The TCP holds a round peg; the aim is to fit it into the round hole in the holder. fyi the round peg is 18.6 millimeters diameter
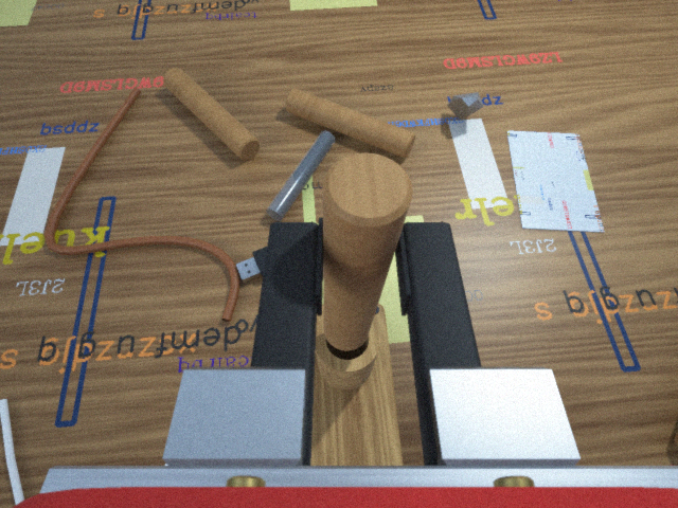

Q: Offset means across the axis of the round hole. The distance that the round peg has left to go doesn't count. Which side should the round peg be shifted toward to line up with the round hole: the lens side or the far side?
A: the lens side
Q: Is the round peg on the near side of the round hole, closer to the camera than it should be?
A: No
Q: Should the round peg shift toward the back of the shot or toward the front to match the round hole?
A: Toward the front
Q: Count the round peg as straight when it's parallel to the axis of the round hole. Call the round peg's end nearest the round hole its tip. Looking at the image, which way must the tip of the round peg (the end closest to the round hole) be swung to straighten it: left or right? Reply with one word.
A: right
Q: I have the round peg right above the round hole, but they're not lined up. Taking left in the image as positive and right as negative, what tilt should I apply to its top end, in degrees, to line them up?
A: 1.6°
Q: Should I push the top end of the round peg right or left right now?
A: Left
